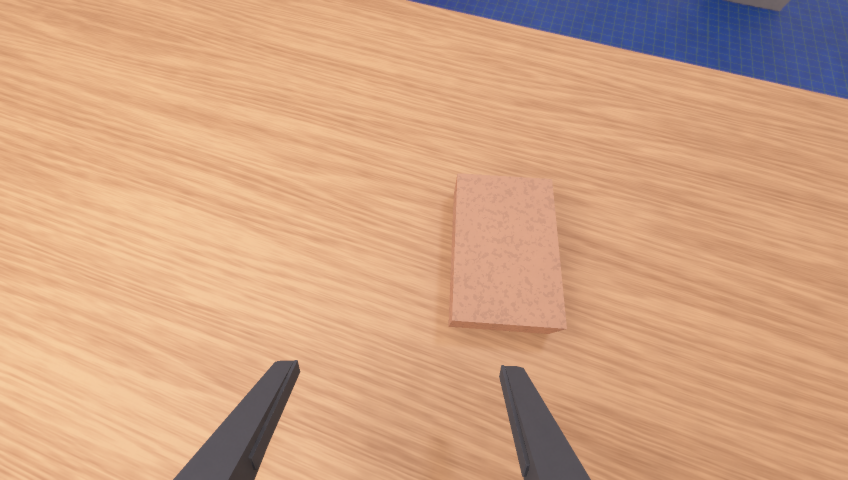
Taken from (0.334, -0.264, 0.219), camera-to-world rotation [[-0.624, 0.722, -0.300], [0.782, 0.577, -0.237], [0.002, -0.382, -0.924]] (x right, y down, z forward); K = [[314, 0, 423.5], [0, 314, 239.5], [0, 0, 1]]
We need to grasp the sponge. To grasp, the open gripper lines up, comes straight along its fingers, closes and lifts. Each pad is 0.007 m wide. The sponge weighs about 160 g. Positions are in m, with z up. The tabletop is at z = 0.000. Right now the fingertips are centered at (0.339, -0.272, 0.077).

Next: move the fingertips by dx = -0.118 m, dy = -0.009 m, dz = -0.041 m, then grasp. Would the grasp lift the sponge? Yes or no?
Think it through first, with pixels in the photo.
Open fingertips: (445, 206) and (573, 209)
Their height above the table: 0.036 m
Way in: clear.
Between the pads: nothing. They close 0.006 m to the side of it.
Answer: No
